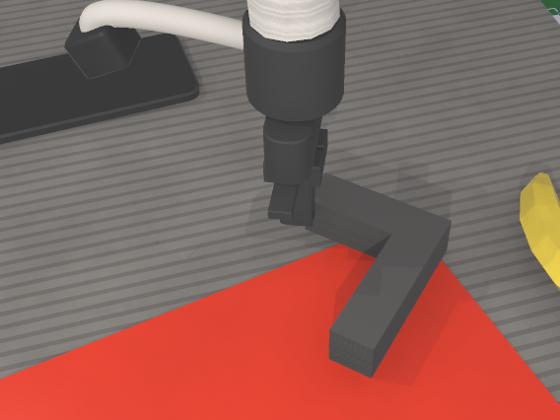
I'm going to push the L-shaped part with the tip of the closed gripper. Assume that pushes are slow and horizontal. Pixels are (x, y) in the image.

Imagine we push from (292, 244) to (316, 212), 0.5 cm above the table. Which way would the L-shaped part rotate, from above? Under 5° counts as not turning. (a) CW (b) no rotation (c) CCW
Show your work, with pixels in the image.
In the image, it goes mostly up.
The center of mass is at (379, 261). Projected to the push's height, it's at (378, 270).
The push's line passes left of the center of mass.
Pushing up, left of the center of mass, turns it clockwise.
Answer: a
